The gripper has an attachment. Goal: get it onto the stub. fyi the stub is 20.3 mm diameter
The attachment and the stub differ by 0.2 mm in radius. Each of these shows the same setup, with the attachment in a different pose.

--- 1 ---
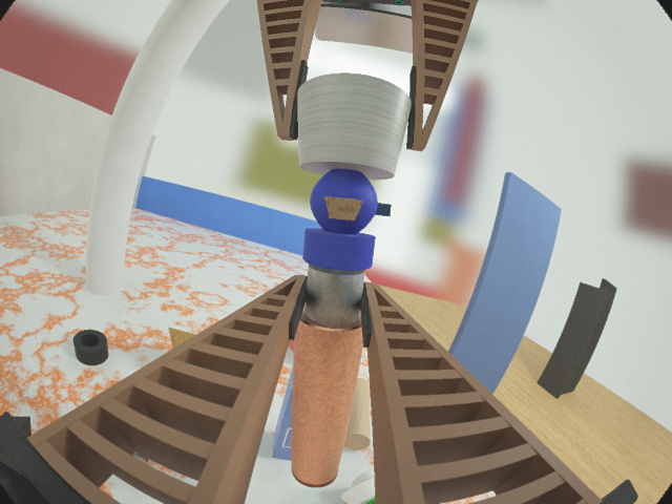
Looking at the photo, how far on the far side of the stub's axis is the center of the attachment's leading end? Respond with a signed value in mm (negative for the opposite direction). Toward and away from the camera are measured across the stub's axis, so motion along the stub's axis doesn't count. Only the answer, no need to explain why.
0
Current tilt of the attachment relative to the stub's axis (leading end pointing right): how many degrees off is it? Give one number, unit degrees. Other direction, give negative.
0
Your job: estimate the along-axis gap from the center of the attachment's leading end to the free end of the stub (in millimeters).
2 mm

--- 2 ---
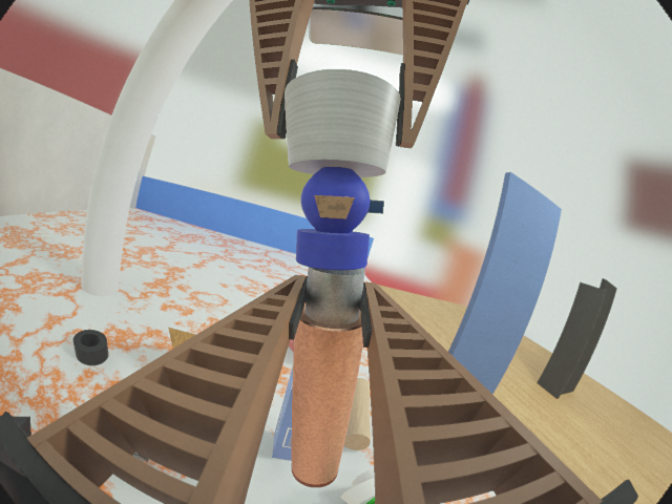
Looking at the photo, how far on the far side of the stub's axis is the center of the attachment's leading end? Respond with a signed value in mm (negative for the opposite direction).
-2
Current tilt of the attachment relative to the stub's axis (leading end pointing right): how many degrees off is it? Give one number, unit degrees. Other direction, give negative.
2
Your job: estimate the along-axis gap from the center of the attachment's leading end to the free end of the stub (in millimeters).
2 mm
